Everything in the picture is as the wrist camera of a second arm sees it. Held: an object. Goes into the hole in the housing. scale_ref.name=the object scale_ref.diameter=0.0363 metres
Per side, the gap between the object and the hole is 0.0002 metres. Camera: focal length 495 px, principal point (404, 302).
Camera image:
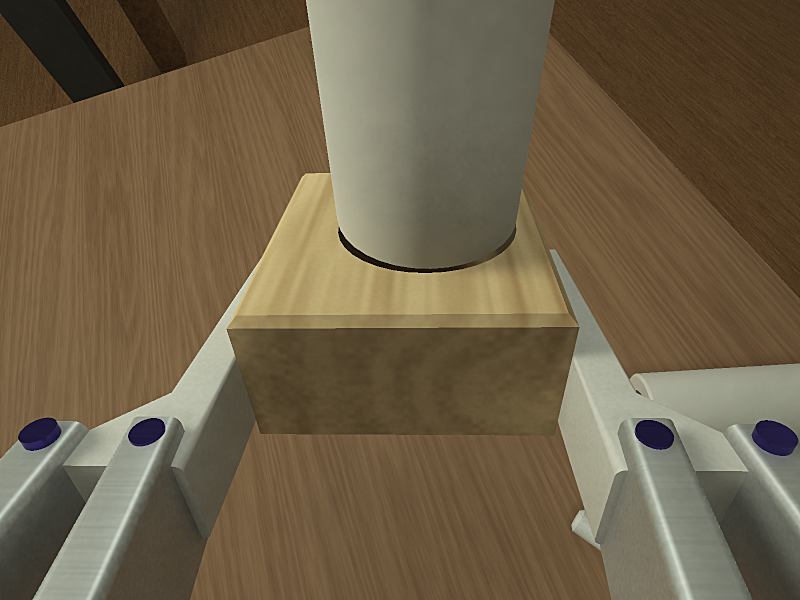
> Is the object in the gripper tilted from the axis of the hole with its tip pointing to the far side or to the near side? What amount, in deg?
9 degrees to the far side
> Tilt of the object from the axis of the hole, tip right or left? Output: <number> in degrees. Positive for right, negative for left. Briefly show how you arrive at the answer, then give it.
Tip at (426, 209)
30 mm back along its center line: (428, 53)
If it were straight, that would be at (425, 45)
The difference has a component of 3.4 px right
At about 6.11 px/mm, that's 3.4 / 6.11 = 0.6 mm
Its back end leans asin(0.6 / 30) = 1° that way, so its tip points left
Final answer: -1
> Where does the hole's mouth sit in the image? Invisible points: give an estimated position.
(426, 224)
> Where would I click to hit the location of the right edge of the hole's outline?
(515, 222)
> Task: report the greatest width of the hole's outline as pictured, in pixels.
178
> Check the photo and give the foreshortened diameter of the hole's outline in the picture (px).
85
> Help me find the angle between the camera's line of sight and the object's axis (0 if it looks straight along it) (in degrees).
55
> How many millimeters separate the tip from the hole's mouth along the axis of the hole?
3.4 mm
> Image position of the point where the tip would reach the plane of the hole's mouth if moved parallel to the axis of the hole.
(426, 224)
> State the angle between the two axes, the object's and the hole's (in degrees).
9
